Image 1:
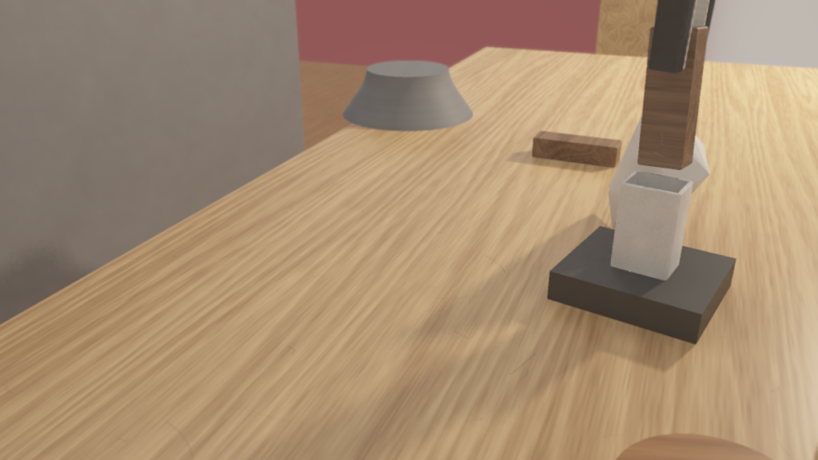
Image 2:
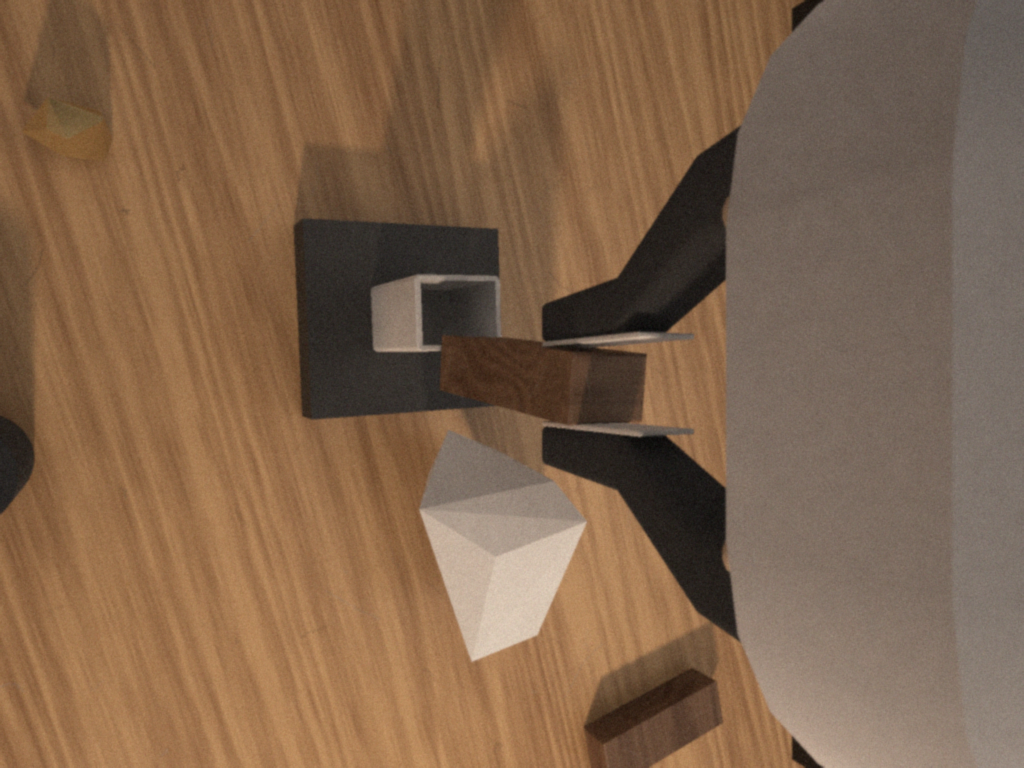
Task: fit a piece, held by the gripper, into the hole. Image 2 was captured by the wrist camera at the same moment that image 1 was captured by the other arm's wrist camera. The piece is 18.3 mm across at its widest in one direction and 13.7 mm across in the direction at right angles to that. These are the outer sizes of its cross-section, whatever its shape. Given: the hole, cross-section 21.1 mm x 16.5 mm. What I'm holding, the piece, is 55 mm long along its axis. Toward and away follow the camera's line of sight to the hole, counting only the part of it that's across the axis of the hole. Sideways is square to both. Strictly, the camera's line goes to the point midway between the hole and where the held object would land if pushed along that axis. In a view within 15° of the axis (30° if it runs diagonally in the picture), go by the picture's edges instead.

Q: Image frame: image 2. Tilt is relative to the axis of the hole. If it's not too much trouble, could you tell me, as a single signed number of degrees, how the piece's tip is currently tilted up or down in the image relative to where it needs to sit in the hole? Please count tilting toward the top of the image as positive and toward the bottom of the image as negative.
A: +4.6°
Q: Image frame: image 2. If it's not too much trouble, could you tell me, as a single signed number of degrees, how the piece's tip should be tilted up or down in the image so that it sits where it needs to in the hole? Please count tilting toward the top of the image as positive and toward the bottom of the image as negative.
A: -4.6°
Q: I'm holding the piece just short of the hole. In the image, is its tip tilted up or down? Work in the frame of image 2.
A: Up
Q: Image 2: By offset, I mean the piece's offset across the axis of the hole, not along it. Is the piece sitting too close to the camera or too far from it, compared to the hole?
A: Too far
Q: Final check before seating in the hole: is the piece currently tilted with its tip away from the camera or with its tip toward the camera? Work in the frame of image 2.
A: It is tilted with its tip 3.6° toward the camera.
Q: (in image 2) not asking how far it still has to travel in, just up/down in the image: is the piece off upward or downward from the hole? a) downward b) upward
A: a
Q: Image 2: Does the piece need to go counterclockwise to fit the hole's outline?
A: Yes
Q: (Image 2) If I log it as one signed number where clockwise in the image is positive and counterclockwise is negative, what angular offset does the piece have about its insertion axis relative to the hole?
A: 3.0°
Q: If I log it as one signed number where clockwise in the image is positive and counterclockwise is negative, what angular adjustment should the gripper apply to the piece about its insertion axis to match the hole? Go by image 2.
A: -3.0°
